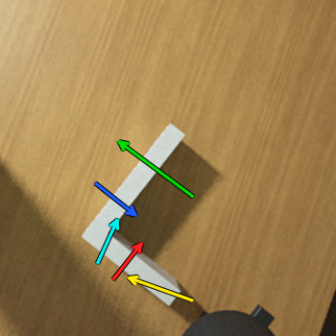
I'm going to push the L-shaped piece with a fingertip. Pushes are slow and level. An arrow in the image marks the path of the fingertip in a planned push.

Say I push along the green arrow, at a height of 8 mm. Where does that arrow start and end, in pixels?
From (192, 196) to (119, 142)

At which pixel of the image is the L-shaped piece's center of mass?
(135, 215)

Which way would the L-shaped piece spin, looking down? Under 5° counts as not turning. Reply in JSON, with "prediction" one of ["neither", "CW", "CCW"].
{"prediction": "CCW"}
